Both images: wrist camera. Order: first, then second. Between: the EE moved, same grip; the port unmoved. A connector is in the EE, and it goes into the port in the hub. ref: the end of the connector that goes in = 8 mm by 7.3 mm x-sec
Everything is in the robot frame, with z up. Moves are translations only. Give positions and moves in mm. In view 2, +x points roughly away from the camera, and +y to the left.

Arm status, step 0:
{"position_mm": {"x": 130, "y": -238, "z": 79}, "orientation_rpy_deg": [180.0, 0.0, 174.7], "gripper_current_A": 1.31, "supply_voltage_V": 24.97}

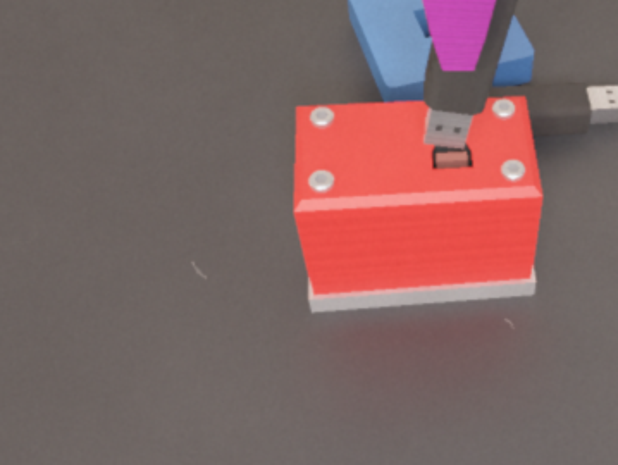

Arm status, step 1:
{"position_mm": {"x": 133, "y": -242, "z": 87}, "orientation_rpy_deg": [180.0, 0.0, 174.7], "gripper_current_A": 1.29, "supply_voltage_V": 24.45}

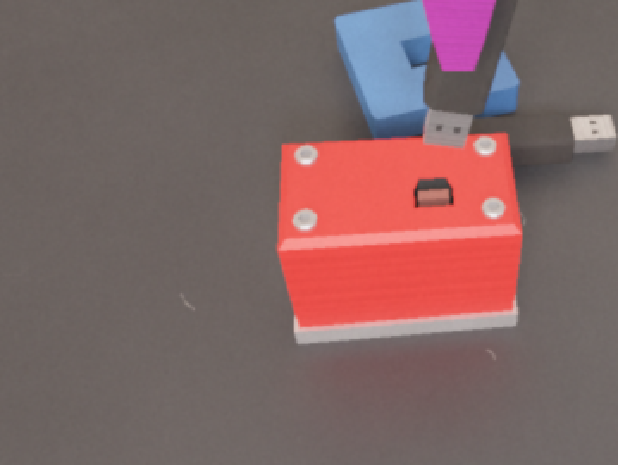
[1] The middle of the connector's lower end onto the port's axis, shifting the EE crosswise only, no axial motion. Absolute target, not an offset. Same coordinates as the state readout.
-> {"x": 131, "y": -240, "z": 87}
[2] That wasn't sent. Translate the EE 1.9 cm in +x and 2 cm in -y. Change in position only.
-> {"x": 19, "y": -20, "z": 0}
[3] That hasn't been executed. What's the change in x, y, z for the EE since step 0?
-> {"x": 3, "y": -4, "z": 8}
